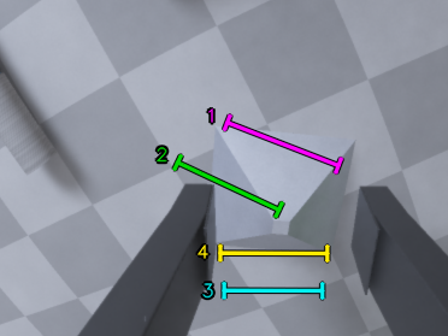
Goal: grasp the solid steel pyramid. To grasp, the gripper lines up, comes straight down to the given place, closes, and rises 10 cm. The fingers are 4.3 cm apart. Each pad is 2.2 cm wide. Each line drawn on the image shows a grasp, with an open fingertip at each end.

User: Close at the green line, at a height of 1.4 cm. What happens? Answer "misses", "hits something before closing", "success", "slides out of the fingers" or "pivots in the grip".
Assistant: hits something before closing
